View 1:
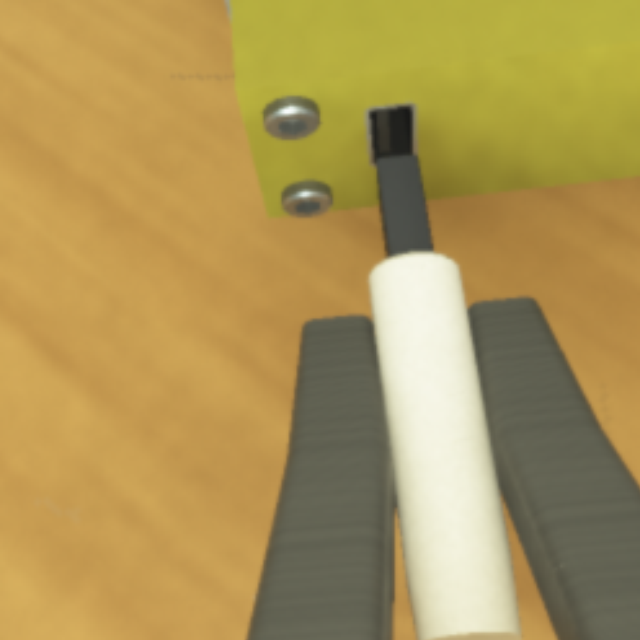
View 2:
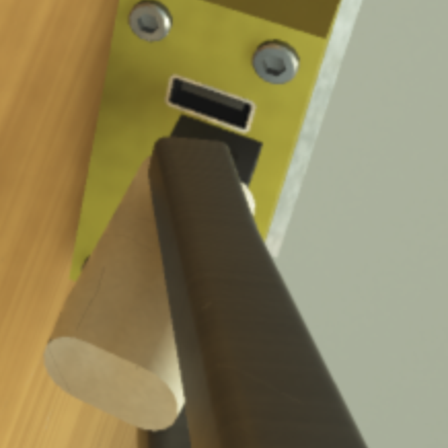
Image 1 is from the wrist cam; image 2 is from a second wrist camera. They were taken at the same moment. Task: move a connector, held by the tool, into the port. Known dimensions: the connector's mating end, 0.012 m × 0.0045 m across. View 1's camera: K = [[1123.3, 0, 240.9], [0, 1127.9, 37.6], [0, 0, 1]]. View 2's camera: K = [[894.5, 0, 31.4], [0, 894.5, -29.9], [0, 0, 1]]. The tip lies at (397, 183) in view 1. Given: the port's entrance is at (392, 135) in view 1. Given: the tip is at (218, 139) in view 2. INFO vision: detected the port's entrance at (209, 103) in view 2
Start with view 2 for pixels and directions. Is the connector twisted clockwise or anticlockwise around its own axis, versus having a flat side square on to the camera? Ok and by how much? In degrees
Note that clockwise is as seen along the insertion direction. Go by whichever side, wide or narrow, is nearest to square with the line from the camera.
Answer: 7 degrees anticlockwise
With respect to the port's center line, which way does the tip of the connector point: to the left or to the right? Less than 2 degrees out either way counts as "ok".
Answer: ok
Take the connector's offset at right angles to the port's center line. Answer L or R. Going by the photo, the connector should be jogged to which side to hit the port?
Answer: L
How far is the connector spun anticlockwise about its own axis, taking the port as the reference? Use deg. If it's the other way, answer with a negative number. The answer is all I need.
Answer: 0
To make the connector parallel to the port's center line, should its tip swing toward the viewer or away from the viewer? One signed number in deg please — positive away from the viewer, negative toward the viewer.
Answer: 0
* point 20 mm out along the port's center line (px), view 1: (417, 297)
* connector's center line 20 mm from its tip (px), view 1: (425, 359)
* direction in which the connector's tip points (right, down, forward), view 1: [-0.05, -0.79, 0.61]
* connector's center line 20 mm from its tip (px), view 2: (179, 226)
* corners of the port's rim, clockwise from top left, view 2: (173, 76), (252, 104), (245, 130), (167, 102)
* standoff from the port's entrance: 8.2 mm
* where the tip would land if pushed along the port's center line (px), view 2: (232, 109)
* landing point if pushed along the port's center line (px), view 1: (388, 119)
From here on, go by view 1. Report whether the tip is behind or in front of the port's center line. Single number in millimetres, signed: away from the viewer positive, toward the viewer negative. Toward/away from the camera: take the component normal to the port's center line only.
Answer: -3.6
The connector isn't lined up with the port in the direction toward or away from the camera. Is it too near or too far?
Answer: Too near
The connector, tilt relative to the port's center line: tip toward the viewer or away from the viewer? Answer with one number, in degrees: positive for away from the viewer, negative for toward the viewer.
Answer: 1
